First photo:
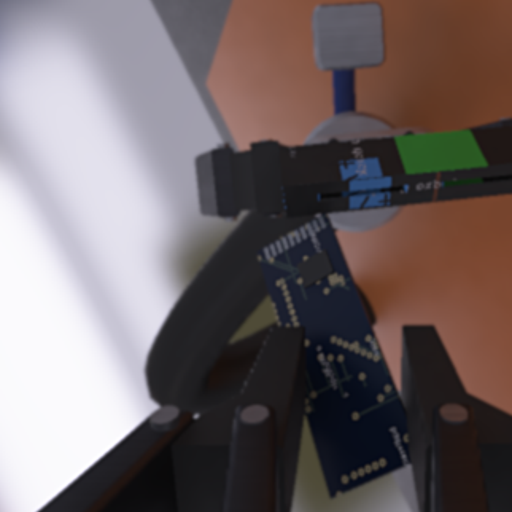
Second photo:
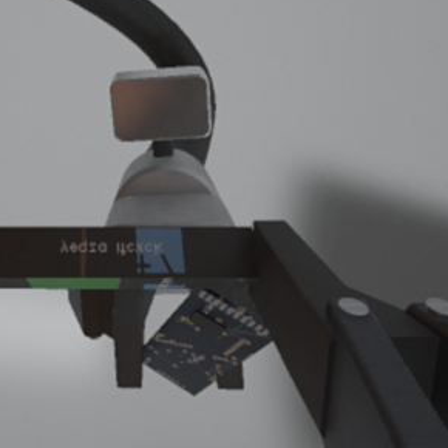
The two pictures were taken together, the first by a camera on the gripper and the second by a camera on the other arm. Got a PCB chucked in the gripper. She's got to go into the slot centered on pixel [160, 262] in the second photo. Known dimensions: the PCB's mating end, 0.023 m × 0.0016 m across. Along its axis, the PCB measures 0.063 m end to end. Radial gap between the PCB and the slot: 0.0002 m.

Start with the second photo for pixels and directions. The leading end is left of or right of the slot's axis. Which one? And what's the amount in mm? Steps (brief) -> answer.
Leading end at (239, 308), slot at (160, 262)
Gap along the axis ≈ 1.5 mm
Pushed straight in, it lands at (241, 307)
Its miss has a component of 76.1 px right
Scale that way ≈ 3.82 px/mm
Offset = 76.1 / 3.82 = 19.9 mm
Answer: Right, 19.9 mm
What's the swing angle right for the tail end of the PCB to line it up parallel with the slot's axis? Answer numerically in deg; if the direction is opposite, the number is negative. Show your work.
Leading end at (239, 308)
50 mm back along its center line: (176, 364)
If it were straight, that would be at (203, 326)
The difference has a component of 31.1 px left
At about 2.97 px/mm, that's 31.1 / 2.97 = 10.5 mm
Its tail end leans asin(10.5 / 50) = 12° that way, so its leading end points right
Answer: 12
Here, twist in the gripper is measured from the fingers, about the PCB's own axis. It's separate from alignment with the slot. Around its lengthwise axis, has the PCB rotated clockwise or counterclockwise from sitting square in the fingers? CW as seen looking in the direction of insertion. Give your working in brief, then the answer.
Across its leading end, its midline runs from (199, 284) to (281, 332)
Square in the fingers, that would run from (197, 302) to (280, 313)
So it's rolled about 25° counterclockwise
Answer: Counterclockwise
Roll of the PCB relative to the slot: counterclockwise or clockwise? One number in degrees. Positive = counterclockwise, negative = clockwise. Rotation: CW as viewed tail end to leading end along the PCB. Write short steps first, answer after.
Across its leading end, its midline runs from (199, 284) to (281, 332)
Matched to the slot, that would run from (197, 305) to (280, 310)
So it's rolled about 29° counterclockwise
Answer: 29
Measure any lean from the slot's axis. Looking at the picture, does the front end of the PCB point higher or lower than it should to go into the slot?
higher
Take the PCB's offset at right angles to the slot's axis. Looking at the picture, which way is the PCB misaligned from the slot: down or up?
Down
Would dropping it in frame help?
No
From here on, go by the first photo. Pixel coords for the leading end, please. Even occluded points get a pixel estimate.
(292, 233)
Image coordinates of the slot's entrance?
(363, 193)
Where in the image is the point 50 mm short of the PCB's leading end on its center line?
(355, 417)
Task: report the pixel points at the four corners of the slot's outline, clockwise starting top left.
(319, 195), (405, 186), (405, 191), (319, 200)
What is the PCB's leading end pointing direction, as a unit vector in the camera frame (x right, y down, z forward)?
[-0.34, -0.80, 0.50]
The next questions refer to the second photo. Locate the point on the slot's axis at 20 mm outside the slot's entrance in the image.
(152, 276)
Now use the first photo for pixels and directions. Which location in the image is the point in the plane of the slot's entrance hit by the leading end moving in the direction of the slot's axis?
(291, 228)
